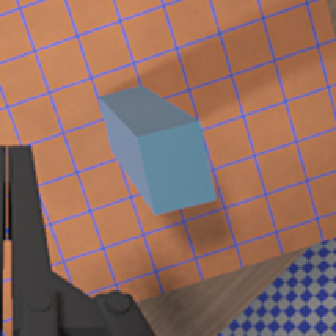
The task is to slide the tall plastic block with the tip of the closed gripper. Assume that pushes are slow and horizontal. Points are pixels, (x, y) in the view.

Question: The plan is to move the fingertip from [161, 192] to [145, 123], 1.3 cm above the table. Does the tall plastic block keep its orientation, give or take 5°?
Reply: No.
